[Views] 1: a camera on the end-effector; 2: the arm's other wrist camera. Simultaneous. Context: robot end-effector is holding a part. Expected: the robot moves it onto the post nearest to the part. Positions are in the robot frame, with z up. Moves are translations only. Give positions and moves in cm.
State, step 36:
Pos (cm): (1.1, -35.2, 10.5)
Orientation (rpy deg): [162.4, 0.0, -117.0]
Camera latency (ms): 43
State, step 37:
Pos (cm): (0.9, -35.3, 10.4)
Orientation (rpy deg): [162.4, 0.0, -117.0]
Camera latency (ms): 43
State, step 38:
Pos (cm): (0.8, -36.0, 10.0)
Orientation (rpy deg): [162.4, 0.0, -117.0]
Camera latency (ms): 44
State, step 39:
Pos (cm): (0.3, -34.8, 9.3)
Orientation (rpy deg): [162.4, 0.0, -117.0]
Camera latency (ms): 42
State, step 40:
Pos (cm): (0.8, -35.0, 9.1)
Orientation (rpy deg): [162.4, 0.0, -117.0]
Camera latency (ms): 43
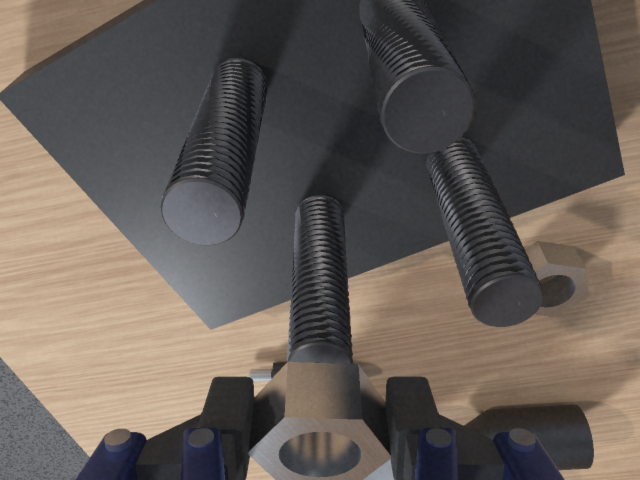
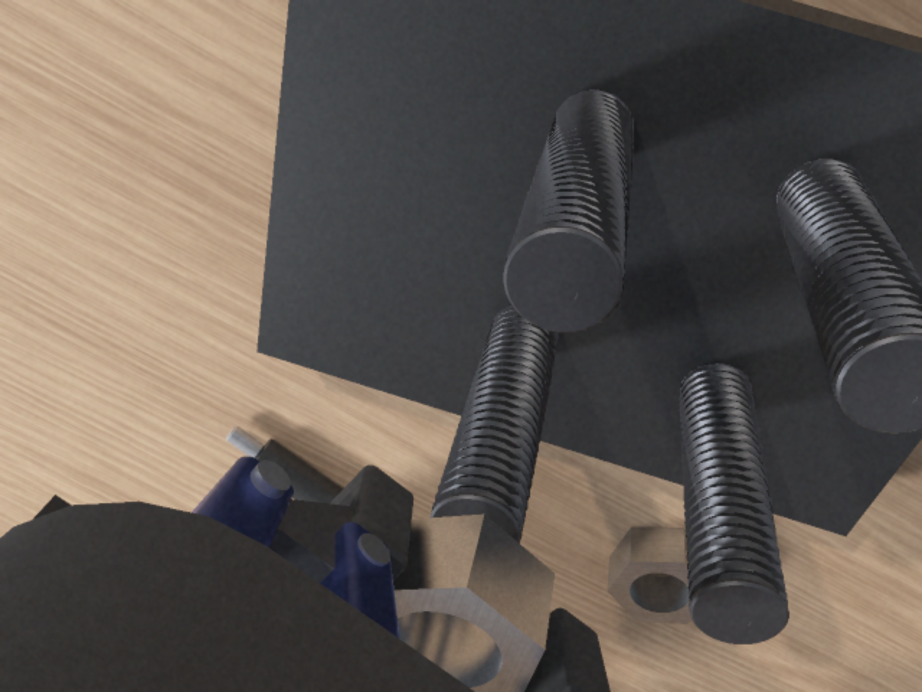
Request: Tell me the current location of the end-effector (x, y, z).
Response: (0.8, -35.0, 9.1)

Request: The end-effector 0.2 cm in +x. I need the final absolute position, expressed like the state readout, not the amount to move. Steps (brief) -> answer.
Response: Now at (0.8, -35.0, 9.1)
Move by (0.2, 0.0, 0.0)
x: 0.8 + 0.2 = 1.0
y: -35.0 + 0.0 = -35.0
z: 9.1 + 0.0 = 9.1
Answer: (1.0, -35.0, 9.1)

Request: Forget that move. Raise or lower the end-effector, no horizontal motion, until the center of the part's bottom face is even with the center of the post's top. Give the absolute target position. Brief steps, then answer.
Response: Now at (0.8, -35.0, 9.1)
Move by (0.0, 0.0, -0.9)
x: 0.8 + 0.0 = 0.8
y: -35.0 + 0.0 = -35.0
z: 9.1 - 0.9 = 8.2
Answer: (0.8, -35.0, 8.2)
